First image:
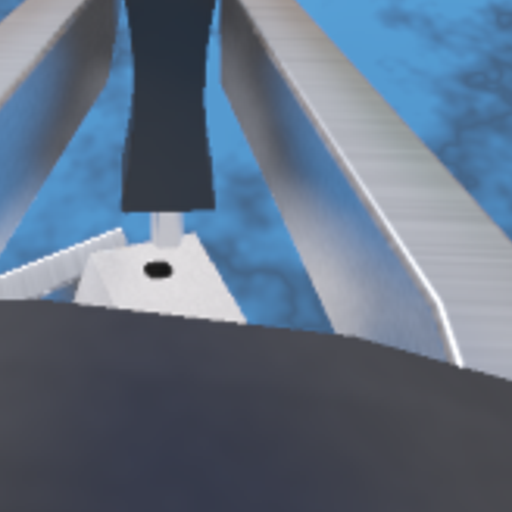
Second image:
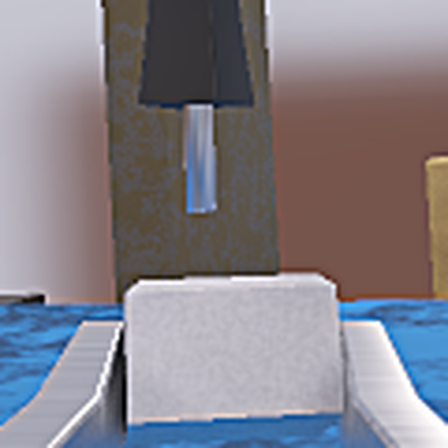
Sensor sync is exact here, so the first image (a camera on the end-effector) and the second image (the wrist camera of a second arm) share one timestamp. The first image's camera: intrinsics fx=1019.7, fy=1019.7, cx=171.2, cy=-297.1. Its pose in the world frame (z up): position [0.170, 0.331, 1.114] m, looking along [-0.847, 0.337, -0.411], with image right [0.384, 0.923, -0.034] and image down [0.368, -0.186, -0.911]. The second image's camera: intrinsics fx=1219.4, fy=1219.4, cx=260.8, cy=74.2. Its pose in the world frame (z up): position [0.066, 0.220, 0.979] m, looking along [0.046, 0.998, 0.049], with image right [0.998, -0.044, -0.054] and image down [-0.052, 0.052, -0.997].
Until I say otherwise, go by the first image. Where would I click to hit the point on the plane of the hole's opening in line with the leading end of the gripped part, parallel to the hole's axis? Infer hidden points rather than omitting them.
x=150, y=286
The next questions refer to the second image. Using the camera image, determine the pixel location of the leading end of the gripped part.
x=201, y=211
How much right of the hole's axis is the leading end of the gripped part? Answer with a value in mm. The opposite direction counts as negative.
+2.7
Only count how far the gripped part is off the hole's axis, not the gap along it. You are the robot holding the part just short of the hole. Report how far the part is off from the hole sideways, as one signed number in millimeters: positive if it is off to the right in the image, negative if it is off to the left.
+2.7 mm
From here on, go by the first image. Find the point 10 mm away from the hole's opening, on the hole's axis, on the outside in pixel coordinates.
x=176, y=222
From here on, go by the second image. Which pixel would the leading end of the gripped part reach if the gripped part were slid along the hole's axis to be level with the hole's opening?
x=205, y=287
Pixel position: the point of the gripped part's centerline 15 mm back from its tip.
x=197, y=88
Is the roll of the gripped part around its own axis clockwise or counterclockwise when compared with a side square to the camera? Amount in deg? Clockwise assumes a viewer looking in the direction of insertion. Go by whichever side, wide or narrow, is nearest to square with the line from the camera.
Unclear from this view: somewhere between 37° clockwise and 7° counterclockwise. A closer look or another angle would help.
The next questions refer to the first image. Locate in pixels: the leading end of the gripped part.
x=166, y=241
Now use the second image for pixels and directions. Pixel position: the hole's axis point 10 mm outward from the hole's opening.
x=179, y=213
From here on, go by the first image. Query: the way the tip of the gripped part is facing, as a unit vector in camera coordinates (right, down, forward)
[-0.01, 0.91, 0.42]
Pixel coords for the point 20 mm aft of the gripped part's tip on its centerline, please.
x=167, y=148
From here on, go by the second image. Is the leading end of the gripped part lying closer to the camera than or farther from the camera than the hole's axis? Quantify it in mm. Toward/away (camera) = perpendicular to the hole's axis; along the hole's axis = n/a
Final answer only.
2.7 mm closer
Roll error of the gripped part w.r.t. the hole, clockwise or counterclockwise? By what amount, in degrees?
Unclear from this view: somewhere between 31° clockwise and 3° clockwise. I'd look again from closer, or from another side.
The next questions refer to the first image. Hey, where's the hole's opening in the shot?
x=158, y=270
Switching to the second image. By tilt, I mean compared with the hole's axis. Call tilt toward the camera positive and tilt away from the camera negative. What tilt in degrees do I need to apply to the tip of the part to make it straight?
+18°
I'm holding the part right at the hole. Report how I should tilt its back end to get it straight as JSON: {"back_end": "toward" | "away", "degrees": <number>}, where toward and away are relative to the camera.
{"back_end": "away", "degrees": 18}
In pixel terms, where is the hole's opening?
x=182, y=293
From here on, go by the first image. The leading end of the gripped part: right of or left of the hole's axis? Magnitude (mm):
0.3 mm left
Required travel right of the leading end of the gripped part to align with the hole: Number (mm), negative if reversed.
+0.3
